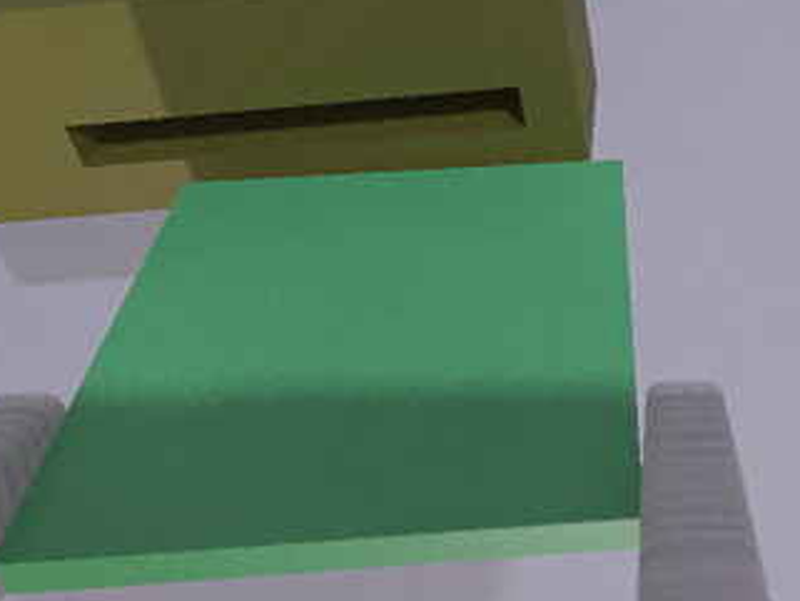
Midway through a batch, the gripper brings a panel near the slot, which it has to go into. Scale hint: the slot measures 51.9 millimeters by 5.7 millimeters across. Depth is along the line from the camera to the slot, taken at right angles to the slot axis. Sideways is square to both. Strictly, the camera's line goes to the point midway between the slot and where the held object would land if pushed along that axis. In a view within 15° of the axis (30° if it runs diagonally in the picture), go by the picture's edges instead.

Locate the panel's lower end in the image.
(408, 184)
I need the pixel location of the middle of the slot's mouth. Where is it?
(297, 128)
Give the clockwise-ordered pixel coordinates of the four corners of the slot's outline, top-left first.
(64, 126), (518, 86), (526, 129), (84, 168)
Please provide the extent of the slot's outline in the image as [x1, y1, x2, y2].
[64, 86, 526, 168]
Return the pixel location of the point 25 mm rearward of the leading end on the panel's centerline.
(377, 327)
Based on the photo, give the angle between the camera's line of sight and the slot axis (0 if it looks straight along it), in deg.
36
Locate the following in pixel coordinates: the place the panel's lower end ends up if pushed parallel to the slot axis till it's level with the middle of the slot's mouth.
(410, 177)
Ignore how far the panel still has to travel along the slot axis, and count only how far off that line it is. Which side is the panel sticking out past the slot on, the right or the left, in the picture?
right
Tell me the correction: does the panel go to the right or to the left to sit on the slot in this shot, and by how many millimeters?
To the left, 13.8 millimeters
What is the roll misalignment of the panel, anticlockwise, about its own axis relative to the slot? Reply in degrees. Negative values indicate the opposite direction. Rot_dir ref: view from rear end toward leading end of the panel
-4
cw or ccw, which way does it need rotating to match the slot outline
ccw
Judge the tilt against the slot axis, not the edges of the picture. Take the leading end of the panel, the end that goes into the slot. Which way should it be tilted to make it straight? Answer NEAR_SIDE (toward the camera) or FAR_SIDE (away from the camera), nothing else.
NEAR_SIDE
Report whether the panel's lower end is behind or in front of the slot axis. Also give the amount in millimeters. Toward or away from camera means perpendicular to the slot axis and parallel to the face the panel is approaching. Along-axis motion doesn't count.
1.0 mm behind
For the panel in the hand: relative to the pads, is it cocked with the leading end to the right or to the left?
Left
